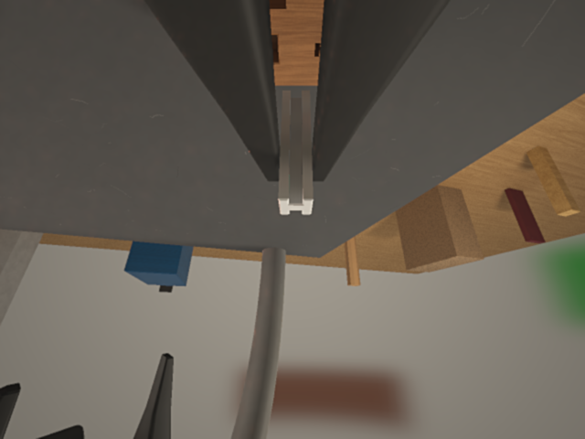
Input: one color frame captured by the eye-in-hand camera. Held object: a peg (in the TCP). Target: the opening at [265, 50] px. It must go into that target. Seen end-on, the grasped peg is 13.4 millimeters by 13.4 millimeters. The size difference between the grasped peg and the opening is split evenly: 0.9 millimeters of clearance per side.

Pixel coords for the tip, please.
(296, 101)

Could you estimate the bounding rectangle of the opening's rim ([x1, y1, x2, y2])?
[250, 35, 279, 63]

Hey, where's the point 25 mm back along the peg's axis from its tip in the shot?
(296, 139)

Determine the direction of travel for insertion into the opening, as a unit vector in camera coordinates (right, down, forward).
[0.01, -0.91, 0.41]

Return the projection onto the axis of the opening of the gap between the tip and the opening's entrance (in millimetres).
40.7

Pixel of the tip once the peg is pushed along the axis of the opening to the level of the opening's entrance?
(296, 52)

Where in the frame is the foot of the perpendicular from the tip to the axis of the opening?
(260, 99)
